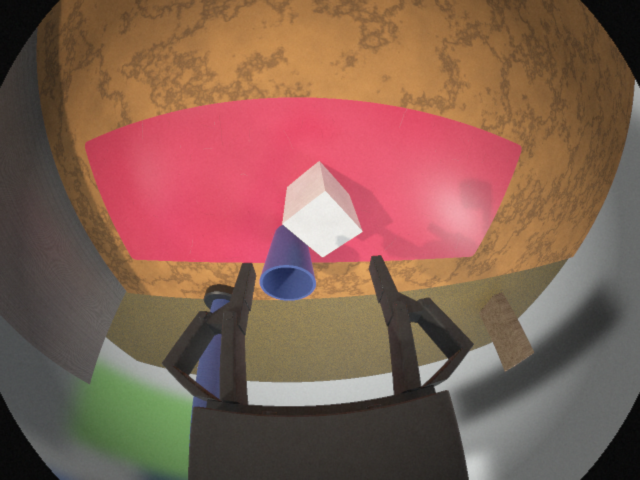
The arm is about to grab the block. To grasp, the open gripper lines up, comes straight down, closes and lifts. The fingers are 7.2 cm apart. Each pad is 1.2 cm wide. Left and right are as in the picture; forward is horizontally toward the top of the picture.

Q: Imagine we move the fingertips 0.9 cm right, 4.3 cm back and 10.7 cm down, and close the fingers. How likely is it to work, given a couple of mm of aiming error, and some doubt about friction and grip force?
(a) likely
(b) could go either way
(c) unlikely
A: c
